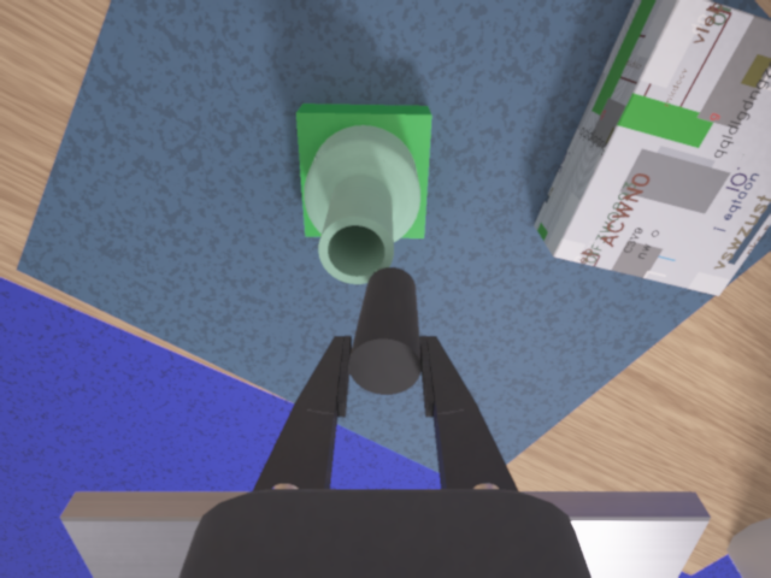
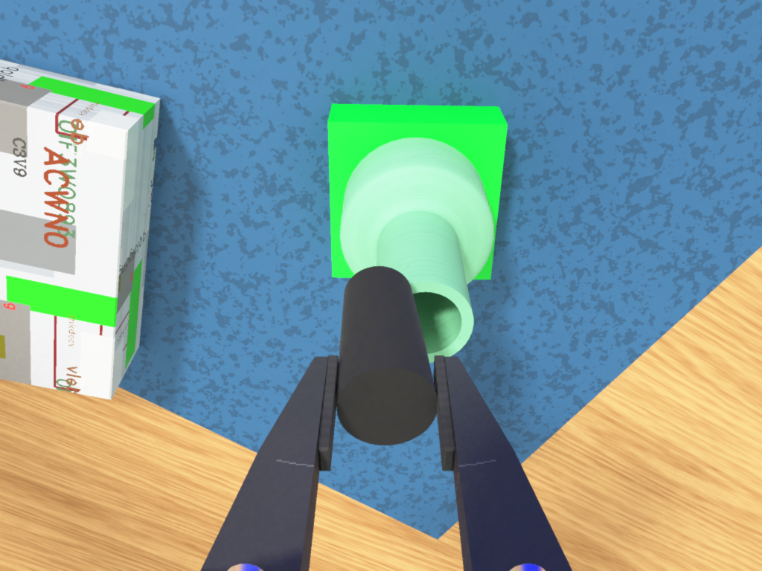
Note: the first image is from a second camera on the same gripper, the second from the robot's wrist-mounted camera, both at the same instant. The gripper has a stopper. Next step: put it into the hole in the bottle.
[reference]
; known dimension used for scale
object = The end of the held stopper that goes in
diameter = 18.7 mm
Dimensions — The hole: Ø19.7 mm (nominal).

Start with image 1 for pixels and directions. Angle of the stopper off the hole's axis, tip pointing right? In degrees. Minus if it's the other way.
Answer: 3
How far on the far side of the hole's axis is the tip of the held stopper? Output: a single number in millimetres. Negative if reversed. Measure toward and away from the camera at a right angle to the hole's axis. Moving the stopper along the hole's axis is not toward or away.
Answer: 11.1
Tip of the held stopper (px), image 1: (391, 288)
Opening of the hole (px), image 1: (356, 251)
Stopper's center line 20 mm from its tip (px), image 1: (388, 321)
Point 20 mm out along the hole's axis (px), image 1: (353, 281)
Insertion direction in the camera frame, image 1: [0.00, -0.52, 0.86]
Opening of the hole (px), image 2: (424, 323)
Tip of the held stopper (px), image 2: (378, 295)
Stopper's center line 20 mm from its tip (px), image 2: (382, 342)
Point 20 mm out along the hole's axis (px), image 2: (428, 371)
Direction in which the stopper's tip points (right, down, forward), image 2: [-0.05, -0.52, 0.86]
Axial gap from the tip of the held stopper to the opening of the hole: 5.0 mm
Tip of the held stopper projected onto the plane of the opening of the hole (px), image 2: (378, 285)
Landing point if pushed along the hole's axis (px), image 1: (391, 281)
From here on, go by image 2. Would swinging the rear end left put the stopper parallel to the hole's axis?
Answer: Yes
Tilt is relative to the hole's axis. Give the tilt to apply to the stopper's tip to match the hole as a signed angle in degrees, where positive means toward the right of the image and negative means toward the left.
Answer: +3°
